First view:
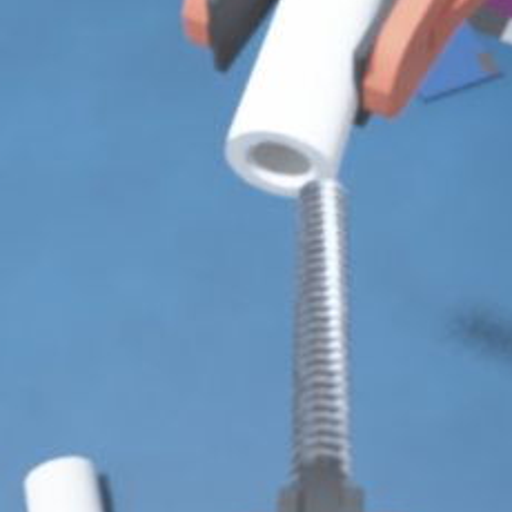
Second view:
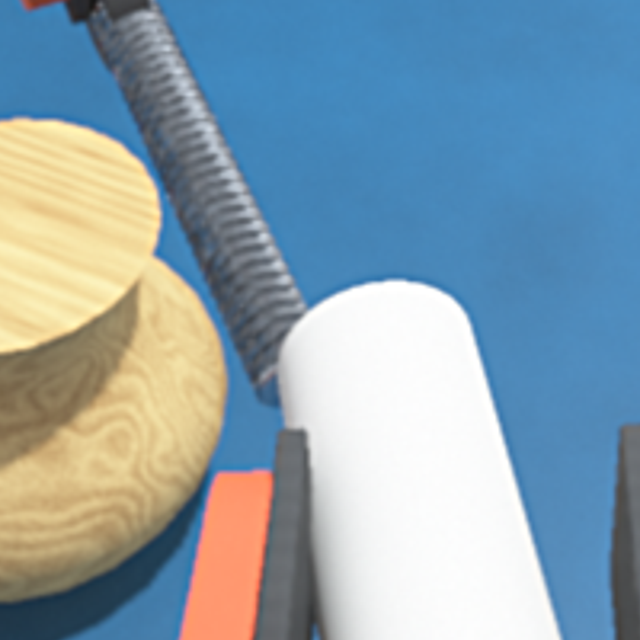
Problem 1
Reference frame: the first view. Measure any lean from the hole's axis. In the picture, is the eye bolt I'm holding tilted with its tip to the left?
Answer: Yes
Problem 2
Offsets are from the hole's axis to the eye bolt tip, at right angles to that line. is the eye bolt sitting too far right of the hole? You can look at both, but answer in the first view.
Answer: yes
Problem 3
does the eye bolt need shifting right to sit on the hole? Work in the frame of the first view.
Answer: no
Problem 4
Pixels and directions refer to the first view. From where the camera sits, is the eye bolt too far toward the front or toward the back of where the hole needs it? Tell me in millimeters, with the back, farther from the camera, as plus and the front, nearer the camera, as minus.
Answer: +0.9 mm
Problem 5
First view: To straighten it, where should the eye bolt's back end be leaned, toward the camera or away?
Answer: It should be leaned away from the camera.
